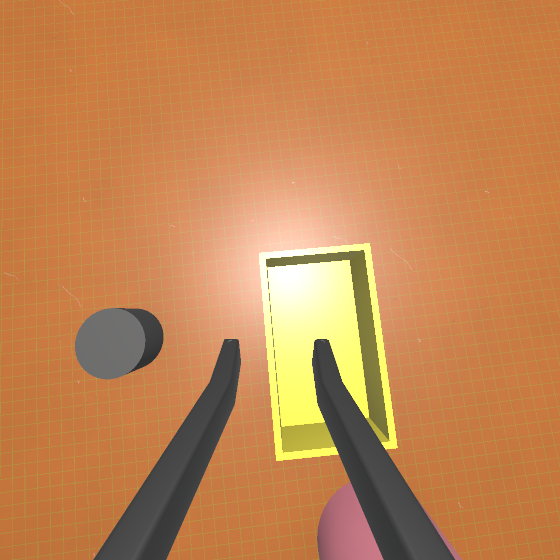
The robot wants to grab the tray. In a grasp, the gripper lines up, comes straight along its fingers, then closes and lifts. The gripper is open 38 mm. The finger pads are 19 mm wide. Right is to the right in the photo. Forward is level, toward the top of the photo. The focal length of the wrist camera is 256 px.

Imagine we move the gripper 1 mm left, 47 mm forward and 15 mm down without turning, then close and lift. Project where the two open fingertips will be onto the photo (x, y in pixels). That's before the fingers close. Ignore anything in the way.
[243, 268] and [306, 268]

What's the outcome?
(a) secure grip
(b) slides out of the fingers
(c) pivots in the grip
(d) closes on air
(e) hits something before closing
d

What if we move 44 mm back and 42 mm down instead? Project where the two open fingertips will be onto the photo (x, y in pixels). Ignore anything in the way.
[247, 409] and [305, 409]

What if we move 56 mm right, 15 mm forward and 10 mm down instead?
[341, 321] and [407, 321]
